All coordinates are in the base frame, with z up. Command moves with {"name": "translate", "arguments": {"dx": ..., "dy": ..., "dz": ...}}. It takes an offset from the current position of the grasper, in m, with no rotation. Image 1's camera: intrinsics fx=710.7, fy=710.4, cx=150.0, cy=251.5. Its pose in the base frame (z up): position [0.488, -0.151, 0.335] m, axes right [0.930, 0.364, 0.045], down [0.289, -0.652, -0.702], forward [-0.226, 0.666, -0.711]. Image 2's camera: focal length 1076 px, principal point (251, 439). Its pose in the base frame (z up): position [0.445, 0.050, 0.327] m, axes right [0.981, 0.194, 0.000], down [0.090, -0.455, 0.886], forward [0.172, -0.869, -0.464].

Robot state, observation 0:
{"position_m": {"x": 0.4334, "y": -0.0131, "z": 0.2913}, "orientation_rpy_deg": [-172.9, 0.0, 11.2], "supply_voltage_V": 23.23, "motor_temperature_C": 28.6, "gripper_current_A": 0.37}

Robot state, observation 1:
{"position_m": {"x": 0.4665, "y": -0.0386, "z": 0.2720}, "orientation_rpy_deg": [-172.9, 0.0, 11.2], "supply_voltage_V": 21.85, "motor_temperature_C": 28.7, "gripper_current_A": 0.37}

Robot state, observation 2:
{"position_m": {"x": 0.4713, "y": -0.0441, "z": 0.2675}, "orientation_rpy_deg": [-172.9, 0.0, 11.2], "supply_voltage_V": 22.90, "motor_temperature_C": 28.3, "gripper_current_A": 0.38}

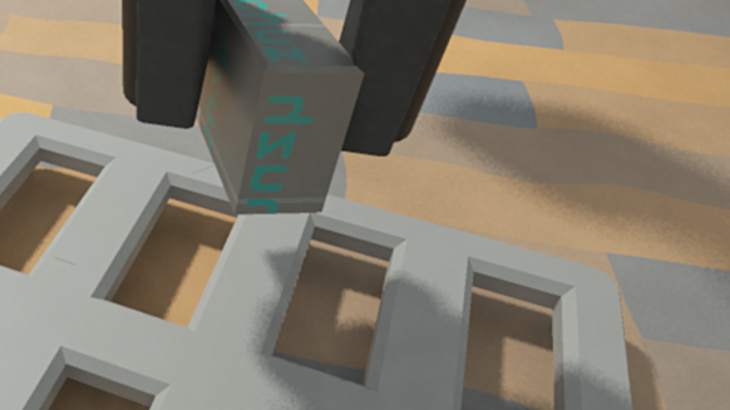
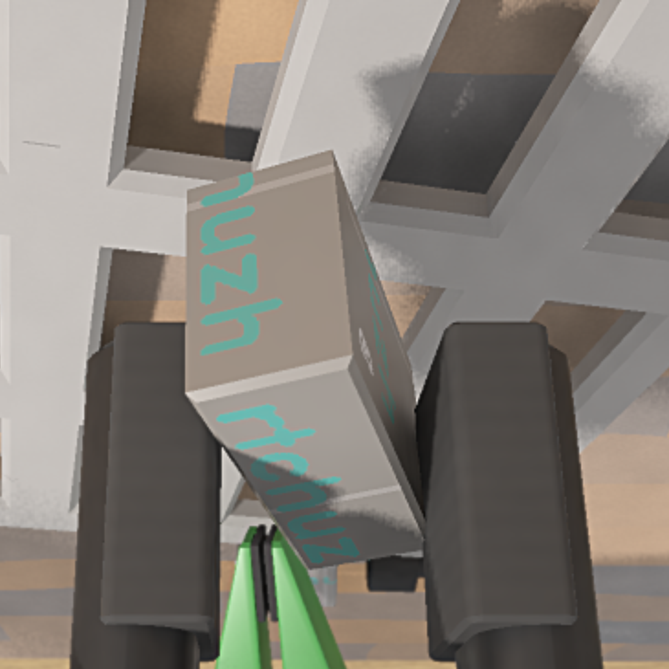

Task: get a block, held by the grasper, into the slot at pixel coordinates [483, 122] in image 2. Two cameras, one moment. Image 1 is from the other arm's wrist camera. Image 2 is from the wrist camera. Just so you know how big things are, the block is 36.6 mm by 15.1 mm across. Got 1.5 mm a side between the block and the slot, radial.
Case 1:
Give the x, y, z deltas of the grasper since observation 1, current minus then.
{"x": 0.0048, "y": -0.0055, "z": -0.0045}
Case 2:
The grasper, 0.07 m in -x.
{"name": "translate", "arguments": {"dx": -0.0700, "dy": 0.0000, "dz": 0.0000}}
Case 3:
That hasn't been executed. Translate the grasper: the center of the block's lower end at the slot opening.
{"name": "translate", "arguments": {"dx": 0.0233, "dy": 0.0005, "dz": -0.0276}}
